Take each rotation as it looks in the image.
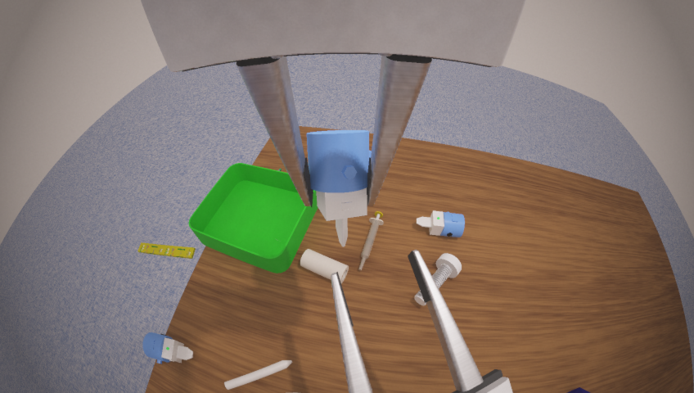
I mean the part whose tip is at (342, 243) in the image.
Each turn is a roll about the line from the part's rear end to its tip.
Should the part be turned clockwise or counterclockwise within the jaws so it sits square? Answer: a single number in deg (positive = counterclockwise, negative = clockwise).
-17
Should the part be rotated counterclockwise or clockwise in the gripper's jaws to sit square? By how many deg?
clockwise, 17 degrees
